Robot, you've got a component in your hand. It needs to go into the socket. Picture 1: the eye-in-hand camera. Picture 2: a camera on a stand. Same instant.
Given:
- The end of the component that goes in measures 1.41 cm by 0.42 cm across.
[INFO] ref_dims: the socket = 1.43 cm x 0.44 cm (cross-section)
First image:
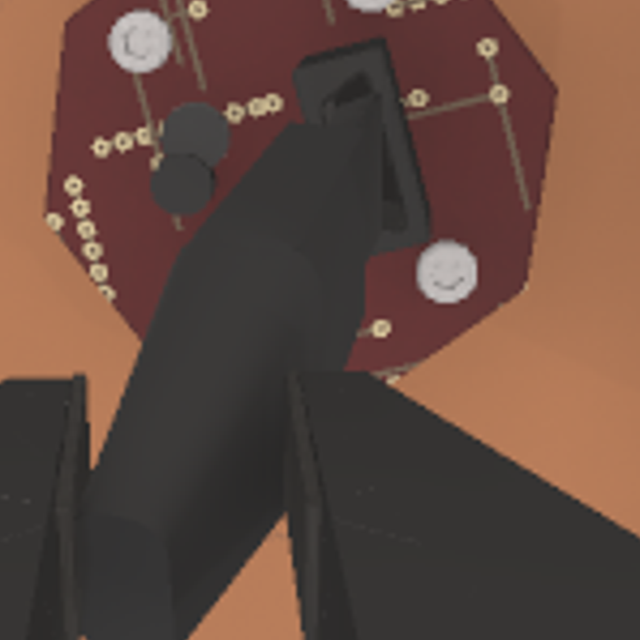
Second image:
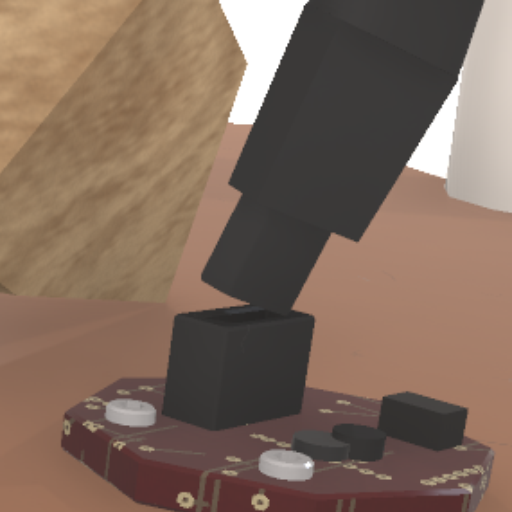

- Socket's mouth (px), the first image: (361, 157)
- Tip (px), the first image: (360, 160)
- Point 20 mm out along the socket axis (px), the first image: (350, 199)
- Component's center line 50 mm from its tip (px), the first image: (173, 504)
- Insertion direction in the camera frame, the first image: [0.17, -0.15, 0.97]
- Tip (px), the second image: (248, 300)
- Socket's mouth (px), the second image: (246, 314)
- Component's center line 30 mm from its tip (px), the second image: (367, 72)
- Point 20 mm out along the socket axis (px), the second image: (269, 150)
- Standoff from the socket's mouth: 1.8 mm
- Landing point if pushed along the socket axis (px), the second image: (246, 314)
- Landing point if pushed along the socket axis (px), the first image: (361, 157)
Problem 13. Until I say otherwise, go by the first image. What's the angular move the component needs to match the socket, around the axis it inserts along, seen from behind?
16.8 degrees counterclockwise
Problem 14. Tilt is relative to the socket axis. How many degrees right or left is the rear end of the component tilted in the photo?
10.3° left.
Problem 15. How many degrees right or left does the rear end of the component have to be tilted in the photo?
10.3° right.
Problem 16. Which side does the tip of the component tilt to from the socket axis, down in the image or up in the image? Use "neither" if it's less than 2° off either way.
Up
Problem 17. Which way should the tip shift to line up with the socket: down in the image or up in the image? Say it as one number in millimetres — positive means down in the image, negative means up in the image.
0.0
